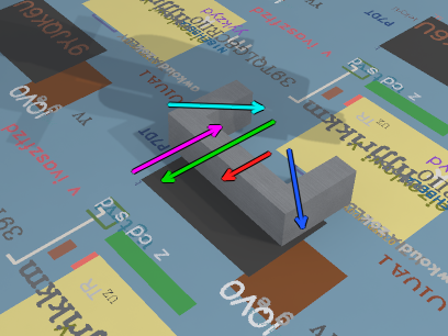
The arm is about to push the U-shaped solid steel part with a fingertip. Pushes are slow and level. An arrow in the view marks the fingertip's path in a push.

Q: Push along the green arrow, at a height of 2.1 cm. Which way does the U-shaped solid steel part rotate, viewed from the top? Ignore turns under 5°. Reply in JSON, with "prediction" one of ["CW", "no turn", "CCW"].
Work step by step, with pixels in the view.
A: The push goes from (273, 121) to (163, 180).
In the view, it goes mostly left.
The center of mass is at (247, 162). Projected to the push's height, it's at (248, 154).
The push's line passes above the center of mass.
Pushing left, above the center of mass, turns it counterclockwise.
Answer: {"prediction": "CCW"}
